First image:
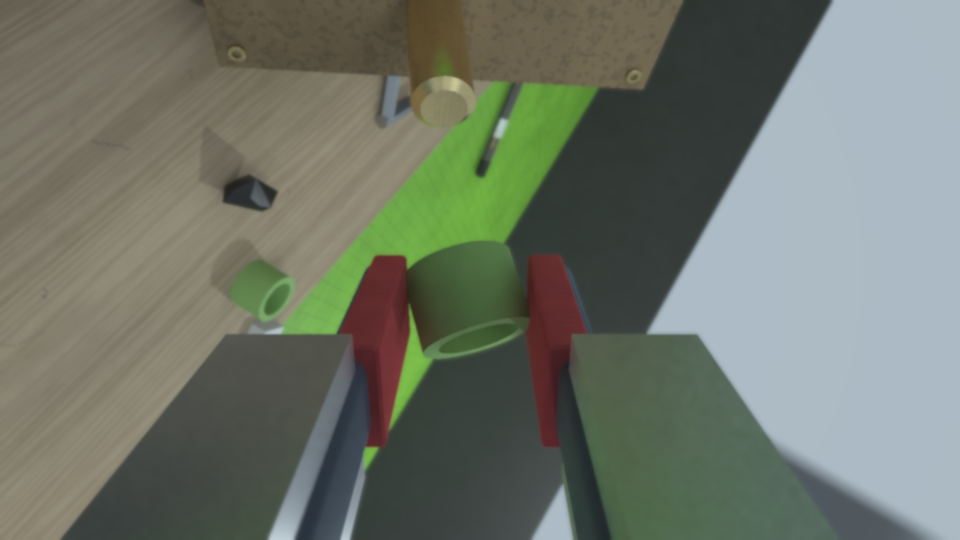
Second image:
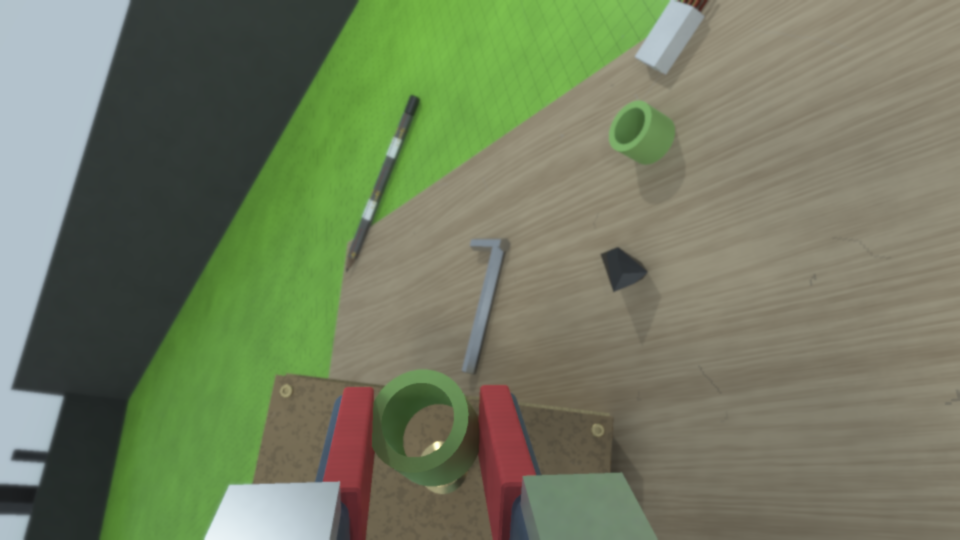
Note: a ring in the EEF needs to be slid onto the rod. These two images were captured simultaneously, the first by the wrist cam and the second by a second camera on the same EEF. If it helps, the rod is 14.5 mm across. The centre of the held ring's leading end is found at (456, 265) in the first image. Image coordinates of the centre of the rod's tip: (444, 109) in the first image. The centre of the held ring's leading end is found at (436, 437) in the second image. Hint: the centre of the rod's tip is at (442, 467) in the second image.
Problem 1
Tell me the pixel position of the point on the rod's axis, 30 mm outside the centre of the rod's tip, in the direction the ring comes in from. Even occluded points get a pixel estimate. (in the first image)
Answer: (454, 213)
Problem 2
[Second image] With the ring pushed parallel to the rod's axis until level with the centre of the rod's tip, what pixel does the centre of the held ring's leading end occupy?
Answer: (444, 439)
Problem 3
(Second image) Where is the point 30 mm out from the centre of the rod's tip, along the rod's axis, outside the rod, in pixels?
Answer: (435, 472)
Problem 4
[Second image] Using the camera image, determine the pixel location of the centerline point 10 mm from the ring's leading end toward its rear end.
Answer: (424, 426)
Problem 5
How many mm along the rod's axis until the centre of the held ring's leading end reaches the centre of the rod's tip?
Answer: 36.7 mm
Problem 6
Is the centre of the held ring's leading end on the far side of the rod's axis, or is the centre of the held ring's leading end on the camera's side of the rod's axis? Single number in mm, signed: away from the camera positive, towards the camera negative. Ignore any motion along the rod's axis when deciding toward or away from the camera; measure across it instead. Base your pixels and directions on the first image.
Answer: 7.9
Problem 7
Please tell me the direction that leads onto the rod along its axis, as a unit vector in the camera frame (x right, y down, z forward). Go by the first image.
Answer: [-0.10, -0.82, 0.56]
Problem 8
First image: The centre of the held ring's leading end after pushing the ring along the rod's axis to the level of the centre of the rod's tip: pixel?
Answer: (443, 135)
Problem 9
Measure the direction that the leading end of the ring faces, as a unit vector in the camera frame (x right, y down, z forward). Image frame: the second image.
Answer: [0.19, 0.49, 0.85]
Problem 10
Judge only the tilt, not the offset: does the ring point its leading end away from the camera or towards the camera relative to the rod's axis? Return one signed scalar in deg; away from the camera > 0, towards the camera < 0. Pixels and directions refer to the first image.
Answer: -14
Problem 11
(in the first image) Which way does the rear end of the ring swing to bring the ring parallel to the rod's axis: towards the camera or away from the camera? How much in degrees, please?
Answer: 14 degrees towards
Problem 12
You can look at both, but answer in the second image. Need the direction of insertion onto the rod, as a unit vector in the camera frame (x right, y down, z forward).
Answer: [-0.01, 0.28, 0.96]
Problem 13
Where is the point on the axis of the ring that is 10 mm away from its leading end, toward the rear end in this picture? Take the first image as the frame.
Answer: (470, 311)
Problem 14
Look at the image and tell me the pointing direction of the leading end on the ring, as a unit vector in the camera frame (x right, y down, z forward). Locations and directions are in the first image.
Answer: [-0.29, -0.90, 0.32]
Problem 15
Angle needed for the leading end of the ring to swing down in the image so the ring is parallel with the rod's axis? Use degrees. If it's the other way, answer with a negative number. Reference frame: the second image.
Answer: -13
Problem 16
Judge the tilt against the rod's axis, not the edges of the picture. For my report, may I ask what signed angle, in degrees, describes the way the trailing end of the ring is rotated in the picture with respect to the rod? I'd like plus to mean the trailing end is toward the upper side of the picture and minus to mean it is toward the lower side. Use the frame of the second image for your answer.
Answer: +13°
